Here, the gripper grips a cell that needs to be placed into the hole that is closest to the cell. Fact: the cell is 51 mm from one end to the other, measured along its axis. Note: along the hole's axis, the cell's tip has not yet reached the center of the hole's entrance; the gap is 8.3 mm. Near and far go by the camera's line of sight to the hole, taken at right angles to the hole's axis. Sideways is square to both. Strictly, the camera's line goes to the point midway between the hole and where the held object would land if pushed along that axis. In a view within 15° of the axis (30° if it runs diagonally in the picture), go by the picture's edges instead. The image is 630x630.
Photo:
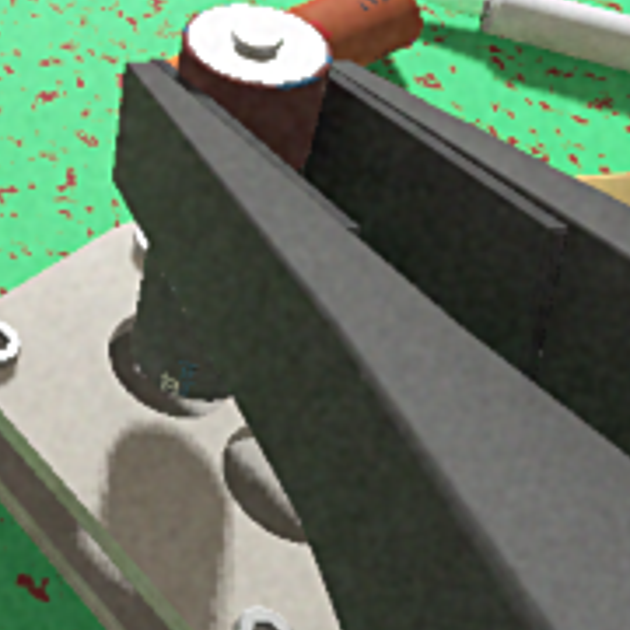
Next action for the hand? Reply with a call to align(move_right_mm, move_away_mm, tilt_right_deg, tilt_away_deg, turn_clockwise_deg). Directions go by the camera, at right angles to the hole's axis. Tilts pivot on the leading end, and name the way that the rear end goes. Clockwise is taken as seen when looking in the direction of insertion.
align(-1.8, 3.4, 8, -5, 0)
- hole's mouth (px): [170, 362]
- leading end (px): [190, 355]
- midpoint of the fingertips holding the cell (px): [222, 116]
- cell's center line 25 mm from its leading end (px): [220, 214]
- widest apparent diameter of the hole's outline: 133 px
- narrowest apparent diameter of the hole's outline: 96 px
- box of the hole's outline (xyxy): [108, 311, 233, 418]
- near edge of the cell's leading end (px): [170, 395]
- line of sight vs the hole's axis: 35°
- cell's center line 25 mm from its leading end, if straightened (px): [247, 238]
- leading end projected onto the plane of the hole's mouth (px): [174, 389]
